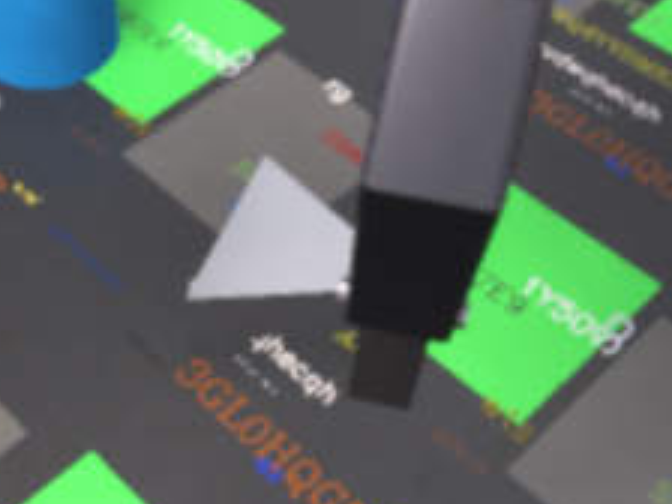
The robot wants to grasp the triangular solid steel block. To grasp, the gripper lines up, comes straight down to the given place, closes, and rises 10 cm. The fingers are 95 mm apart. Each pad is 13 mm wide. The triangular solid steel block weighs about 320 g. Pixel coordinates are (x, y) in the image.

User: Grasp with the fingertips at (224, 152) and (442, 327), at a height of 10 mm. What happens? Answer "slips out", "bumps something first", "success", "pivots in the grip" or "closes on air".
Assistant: success
